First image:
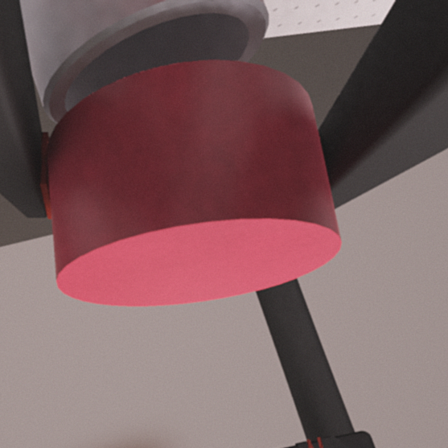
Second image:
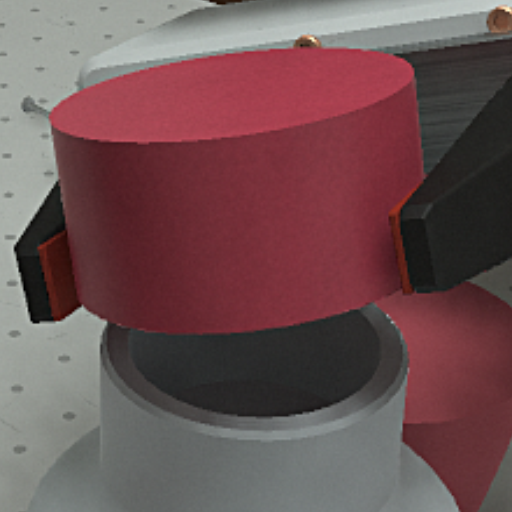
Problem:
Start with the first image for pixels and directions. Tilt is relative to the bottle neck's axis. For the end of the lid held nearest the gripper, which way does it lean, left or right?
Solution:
left
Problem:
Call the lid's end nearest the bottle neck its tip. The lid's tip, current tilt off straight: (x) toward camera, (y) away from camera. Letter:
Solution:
y
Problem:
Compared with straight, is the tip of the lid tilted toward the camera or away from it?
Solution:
The tip is tilted 12° away from the camera.
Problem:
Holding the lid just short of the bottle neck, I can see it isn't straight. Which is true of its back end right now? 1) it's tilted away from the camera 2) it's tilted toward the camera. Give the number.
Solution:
2
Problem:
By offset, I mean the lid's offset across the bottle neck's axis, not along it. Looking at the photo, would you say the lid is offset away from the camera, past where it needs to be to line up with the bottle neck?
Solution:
Yes
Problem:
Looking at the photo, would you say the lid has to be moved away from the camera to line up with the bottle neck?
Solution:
No
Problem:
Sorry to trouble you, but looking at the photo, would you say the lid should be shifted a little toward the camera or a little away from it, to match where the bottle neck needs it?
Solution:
toward
